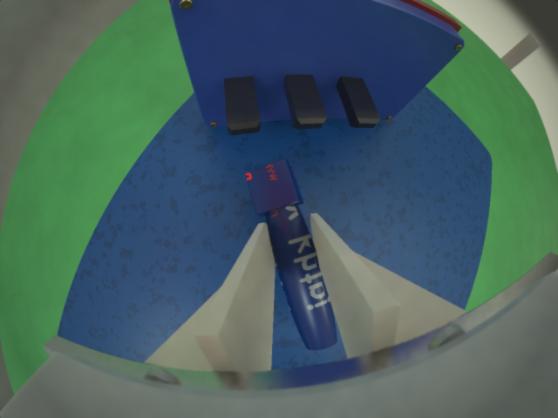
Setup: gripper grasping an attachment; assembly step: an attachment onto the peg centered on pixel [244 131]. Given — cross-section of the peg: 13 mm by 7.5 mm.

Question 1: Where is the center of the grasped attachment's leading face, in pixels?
[269, 169]

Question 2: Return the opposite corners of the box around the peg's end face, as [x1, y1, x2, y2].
[231, 127, 256, 135]

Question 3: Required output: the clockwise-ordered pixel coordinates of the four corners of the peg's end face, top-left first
[231, 130], [256, 127], [256, 132], [232, 135]

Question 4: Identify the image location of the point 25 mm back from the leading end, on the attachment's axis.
[285, 224]

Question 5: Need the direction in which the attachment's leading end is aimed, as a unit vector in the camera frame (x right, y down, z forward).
[-0.28, -0.95, 0.13]

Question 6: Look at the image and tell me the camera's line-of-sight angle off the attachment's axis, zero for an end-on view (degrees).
72°

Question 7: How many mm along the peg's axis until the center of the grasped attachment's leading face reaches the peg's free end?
12 mm

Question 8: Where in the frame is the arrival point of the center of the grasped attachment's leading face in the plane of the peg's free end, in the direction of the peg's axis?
[265, 145]

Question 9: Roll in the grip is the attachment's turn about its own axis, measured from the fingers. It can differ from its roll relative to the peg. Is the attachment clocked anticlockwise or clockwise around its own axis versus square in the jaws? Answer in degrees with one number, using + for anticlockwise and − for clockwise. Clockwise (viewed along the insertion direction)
12

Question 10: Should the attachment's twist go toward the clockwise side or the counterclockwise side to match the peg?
clockwise

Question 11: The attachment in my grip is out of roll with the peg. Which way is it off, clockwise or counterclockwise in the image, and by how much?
Counterclockwise, by 24°.

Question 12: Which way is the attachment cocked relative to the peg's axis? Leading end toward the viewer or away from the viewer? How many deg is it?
Toward, 1°

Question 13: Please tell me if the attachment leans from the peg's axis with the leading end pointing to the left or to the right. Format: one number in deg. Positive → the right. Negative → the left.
-7

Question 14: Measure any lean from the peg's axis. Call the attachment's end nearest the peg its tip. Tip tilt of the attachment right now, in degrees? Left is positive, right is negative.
+7°

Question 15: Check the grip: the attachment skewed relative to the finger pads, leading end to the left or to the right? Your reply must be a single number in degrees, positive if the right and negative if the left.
-7

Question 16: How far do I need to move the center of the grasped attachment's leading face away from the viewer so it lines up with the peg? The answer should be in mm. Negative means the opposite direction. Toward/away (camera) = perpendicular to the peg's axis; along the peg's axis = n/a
-15

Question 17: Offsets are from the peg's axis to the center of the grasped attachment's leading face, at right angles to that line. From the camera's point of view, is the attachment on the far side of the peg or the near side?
The far side
